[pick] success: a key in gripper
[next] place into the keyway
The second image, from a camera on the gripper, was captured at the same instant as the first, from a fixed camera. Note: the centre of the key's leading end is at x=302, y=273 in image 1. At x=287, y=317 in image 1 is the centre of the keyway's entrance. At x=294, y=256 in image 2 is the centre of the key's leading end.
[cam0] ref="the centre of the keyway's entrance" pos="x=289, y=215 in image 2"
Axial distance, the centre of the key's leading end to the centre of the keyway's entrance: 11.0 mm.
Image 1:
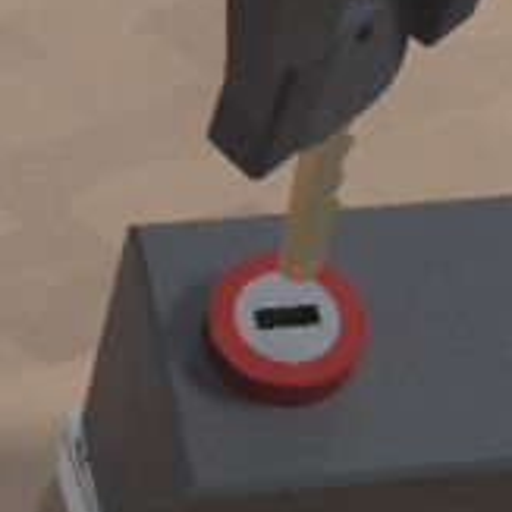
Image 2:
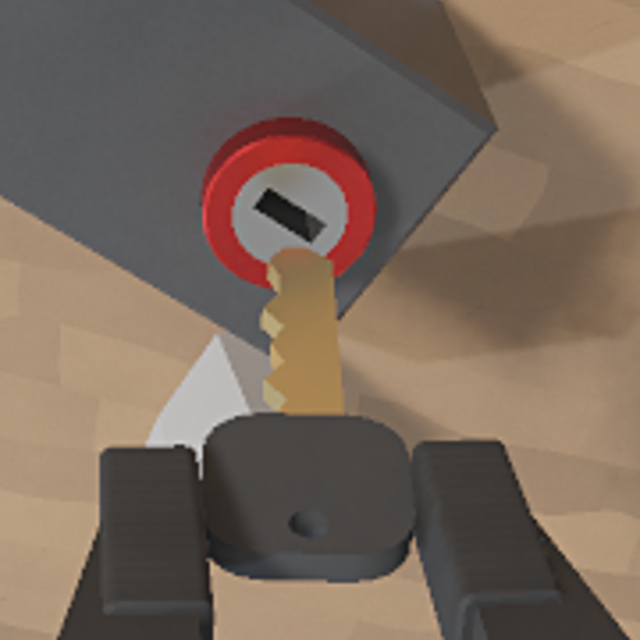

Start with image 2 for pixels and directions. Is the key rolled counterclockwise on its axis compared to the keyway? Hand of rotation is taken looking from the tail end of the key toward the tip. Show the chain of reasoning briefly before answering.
Across its tip, its midline runs from x=284, y=255 to x=305, y=256
Matched to the keyway, that would run from x=286, y=250 to x=303, y=261
So it's rolled about 34° counterclockwise
So: yes
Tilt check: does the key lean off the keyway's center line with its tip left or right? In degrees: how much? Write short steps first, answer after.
Tip at x=294, y=256
50 mm back along its center line: x=307, y=542
If it were straight, that would be at x=330, y=502
The difference has a component of 28.7 px left
At about 10.34 px/mm, that's 28.7 / 10.34 = 2.8 mm
Its tail end leans asin(2.8 / 50) = 3° that way, so its tip points right
So: 3° right
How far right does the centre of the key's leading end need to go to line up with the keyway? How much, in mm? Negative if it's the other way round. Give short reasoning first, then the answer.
Tip at x=294, y=256, keyway at x=289, y=215
Gap along the axis ≈ 11.0 mm
Pushed straight in, it lands at x=288, y=214
Its miss has a component of 1.2 px left
Scale that way ≈ 7.92 px/mm
Offset = 1.2 / 7.92 = 0.2 mm
So: 0.2
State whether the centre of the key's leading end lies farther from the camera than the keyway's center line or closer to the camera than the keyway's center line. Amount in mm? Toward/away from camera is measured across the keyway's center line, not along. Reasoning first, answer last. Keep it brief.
Image 2: tip at x=294, y=256, keyway at x=289, y=215
Image 1: tip at x=302, y=273, keyway at x=287, y=317
Let g be the gap along the axis, d the offset away from image 2's camera, and s the offset to the right in image 2
s ≈ -0.2 mm
In image 2 it looks 4.9 mm out along the axis: 0.45 g + 0.89 d = 4.9
In image 1 it looks 0.2 mm across the axis (right is positive): -0.94 d - 0.33 s = 0.2
Solving: g = 11.2 mm, d = -0.1 mm
So: 0.1 mm closer
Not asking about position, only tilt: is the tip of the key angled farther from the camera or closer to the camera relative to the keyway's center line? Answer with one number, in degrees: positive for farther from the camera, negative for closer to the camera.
-5
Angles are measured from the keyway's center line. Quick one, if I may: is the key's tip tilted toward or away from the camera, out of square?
Toward
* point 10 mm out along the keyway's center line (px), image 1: x=299, y=278
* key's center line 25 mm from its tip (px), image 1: x=326, y=154
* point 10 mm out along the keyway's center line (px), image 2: x=295, y=253
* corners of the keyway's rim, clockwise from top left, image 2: x=268, y=187, x=327, y=224, x=311, y=244, x=252, y=207
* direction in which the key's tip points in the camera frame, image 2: [0.09, -0.59, 0.80]
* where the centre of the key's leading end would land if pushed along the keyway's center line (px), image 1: x=288, y=317
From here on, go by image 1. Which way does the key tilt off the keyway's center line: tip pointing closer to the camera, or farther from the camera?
closer
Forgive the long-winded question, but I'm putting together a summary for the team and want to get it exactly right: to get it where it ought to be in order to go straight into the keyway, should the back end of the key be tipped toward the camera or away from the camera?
Toward
